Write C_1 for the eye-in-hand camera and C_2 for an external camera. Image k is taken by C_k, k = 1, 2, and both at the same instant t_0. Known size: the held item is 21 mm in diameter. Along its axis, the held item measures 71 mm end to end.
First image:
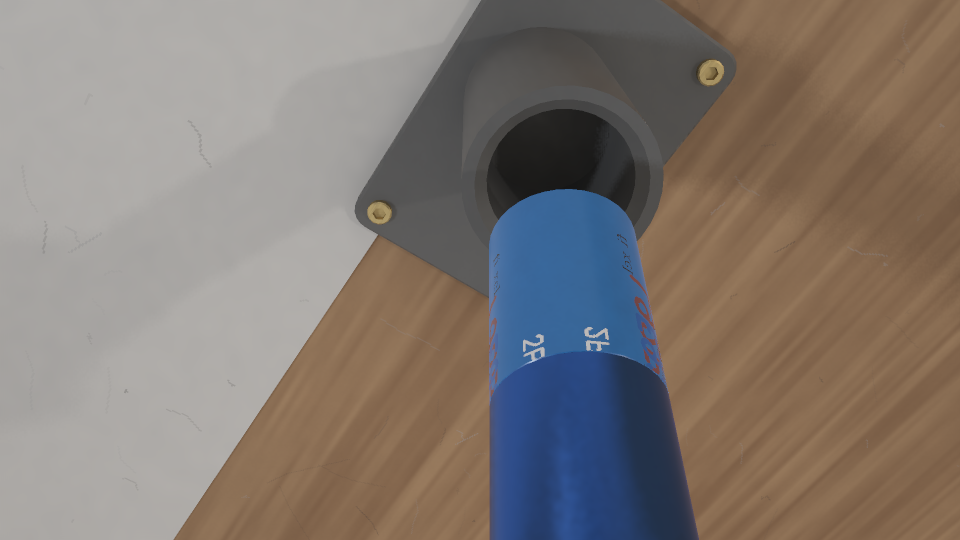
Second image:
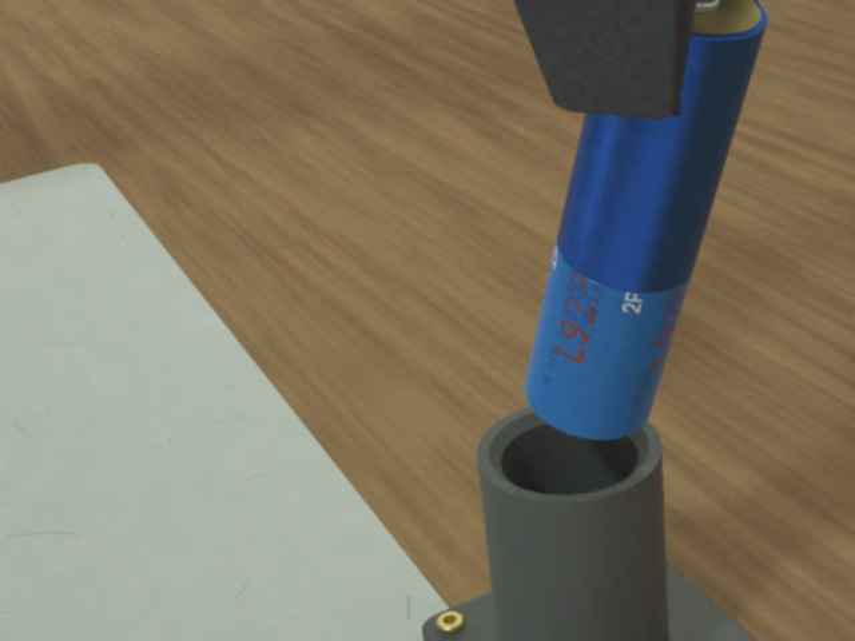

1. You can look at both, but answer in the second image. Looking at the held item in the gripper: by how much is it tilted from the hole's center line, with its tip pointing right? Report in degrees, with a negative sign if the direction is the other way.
-14

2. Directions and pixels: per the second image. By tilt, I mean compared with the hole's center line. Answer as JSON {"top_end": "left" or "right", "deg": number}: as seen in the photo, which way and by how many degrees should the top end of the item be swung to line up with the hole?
{"top_end": "left", "deg": 14}

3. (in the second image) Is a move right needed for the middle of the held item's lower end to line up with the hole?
no

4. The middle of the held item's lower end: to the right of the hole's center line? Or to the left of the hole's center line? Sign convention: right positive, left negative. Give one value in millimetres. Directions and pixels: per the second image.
4

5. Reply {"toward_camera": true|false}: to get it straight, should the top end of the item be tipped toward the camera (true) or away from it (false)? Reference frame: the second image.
{"toward_camera": false}

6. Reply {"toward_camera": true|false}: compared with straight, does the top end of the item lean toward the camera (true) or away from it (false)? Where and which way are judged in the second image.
{"toward_camera": true}

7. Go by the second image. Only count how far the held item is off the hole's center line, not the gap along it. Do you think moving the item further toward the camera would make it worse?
Yes
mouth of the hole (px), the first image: [562, 186]
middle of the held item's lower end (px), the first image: [561, 245]
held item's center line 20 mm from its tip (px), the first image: [572, 350]
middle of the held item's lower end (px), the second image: [587, 398]
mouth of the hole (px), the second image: [568, 448]
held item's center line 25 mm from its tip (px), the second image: [619, 274]
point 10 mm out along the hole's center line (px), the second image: [564, 397]
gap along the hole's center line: 12 mm
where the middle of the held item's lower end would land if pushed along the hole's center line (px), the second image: [591, 457]
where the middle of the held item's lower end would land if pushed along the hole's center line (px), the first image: [554, 214]
